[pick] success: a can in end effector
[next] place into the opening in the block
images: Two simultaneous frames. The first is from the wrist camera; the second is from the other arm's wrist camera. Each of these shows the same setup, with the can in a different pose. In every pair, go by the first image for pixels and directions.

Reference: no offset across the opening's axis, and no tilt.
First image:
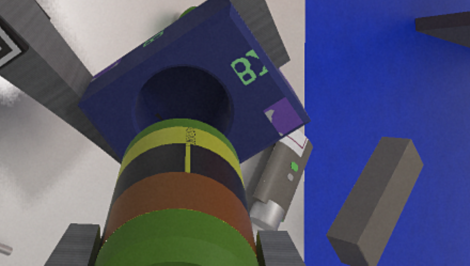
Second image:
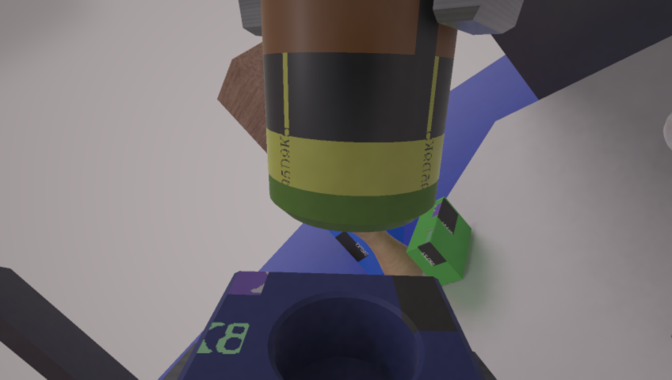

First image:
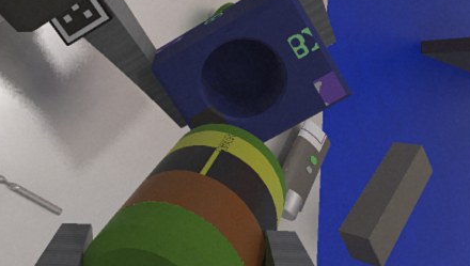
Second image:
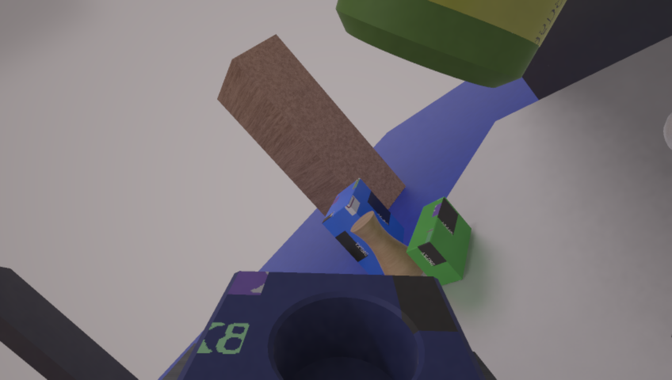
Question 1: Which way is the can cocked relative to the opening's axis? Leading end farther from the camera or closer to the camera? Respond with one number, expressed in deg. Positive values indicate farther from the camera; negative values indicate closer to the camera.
4.4

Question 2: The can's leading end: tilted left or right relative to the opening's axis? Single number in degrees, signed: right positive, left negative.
19.4
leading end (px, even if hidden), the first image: (227, 175)
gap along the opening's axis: 4.74 cm
